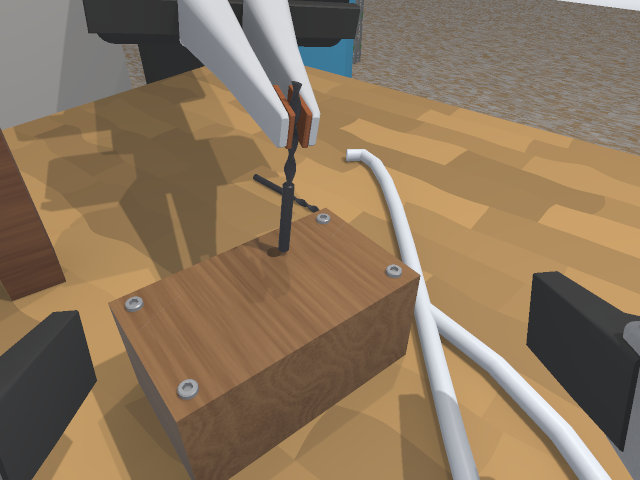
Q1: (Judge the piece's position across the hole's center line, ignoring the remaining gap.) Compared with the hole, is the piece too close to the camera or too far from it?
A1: Too close
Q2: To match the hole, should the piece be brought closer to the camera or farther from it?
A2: Farther
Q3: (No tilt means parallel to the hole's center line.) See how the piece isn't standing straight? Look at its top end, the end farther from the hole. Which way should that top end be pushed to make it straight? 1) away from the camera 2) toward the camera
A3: 2
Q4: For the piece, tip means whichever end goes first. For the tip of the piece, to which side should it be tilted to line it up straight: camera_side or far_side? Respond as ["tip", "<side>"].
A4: ["tip", "far_side"]
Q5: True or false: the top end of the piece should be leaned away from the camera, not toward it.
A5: False
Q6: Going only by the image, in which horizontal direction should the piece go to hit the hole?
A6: Leftward
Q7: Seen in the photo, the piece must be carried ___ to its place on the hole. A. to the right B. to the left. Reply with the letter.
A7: B
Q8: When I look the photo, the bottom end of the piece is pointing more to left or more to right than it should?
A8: left
